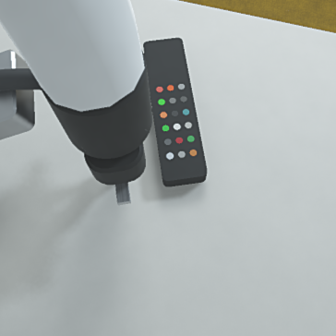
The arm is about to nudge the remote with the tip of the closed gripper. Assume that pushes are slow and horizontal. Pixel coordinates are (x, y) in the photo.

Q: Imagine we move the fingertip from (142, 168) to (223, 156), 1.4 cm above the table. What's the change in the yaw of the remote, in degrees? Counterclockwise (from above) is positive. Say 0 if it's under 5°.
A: 37
